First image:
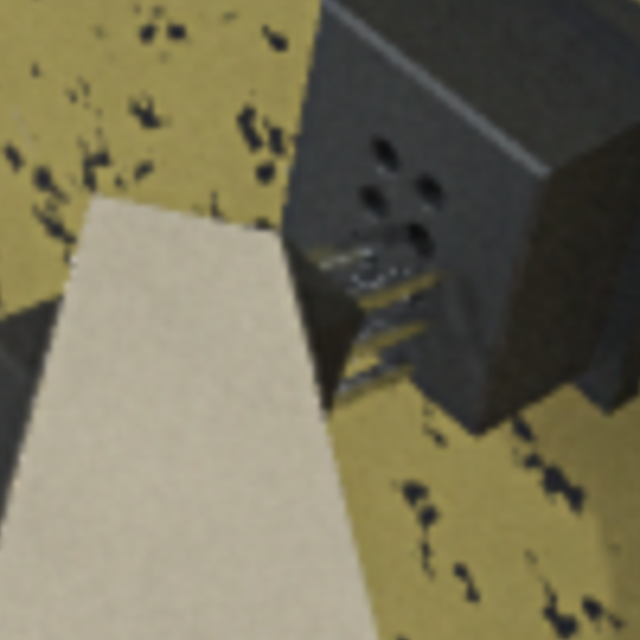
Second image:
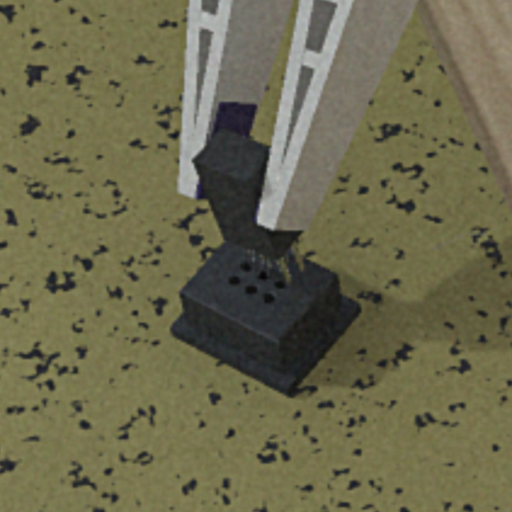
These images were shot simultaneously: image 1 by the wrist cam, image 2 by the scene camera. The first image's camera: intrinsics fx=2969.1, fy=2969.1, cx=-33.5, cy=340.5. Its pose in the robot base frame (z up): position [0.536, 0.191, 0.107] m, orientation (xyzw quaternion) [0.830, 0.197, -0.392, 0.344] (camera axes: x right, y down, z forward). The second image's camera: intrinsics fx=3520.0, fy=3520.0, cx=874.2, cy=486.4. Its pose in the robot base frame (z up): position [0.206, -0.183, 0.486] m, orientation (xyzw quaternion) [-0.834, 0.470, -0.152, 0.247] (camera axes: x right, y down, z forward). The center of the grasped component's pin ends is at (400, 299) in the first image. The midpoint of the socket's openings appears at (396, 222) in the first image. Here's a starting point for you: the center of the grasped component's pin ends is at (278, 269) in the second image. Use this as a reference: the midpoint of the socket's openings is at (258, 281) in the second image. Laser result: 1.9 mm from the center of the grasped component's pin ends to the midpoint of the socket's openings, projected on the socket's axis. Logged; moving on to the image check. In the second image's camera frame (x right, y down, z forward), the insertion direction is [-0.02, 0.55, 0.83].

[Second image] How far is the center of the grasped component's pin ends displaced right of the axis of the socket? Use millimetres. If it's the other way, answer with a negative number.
3.7
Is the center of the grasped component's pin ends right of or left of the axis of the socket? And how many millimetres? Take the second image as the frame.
right, 3.7 mm
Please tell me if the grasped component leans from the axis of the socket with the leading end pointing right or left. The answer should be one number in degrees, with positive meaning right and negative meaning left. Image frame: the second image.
7
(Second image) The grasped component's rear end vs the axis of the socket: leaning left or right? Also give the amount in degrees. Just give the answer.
left, 7°
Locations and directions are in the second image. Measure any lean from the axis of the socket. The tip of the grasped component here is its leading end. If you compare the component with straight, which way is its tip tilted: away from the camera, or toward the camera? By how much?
Toward the camera, 6 degrees
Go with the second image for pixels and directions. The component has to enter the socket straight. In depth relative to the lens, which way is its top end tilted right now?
Away from the lens
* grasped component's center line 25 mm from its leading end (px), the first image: (51, 443)
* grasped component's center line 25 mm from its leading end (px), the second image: (238, 167)
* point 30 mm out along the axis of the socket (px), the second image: (234, 169)
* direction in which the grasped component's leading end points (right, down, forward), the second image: [0.13, 0.61, 0.78]
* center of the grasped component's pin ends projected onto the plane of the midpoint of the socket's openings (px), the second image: (280, 276)
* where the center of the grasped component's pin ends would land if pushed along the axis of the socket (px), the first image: (425, 284)
